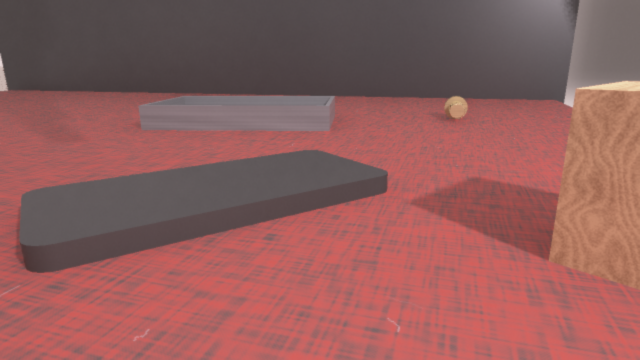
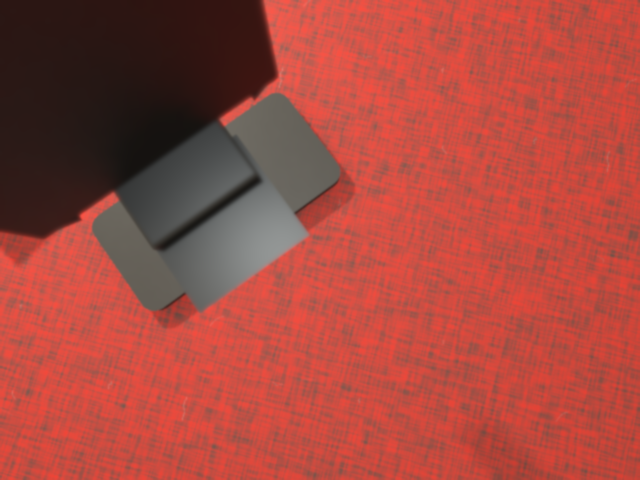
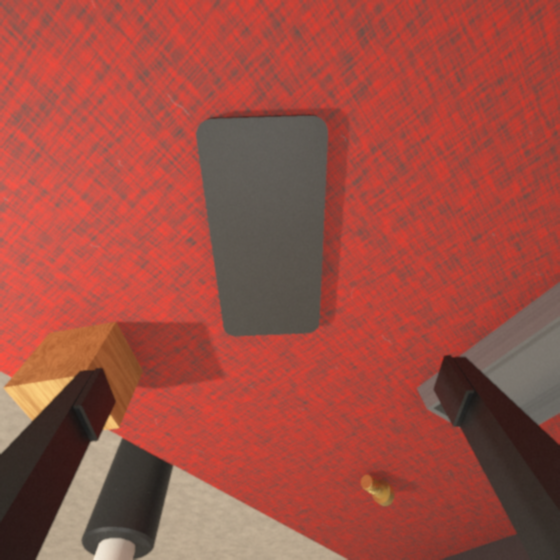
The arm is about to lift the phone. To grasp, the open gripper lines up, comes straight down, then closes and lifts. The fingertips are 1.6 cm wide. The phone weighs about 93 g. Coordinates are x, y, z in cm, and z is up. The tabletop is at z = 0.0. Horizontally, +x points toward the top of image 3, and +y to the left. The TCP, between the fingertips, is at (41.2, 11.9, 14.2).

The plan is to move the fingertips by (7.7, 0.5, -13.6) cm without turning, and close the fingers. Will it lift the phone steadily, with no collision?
No

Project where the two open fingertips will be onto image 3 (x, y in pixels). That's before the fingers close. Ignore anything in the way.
(162, 94) and (355, 91)

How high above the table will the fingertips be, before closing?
0.6 cm

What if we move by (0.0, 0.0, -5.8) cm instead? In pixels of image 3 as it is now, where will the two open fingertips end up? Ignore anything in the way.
(159, 288) and (385, 281)

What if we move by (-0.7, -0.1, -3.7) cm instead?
(151, 327) and (398, 318)
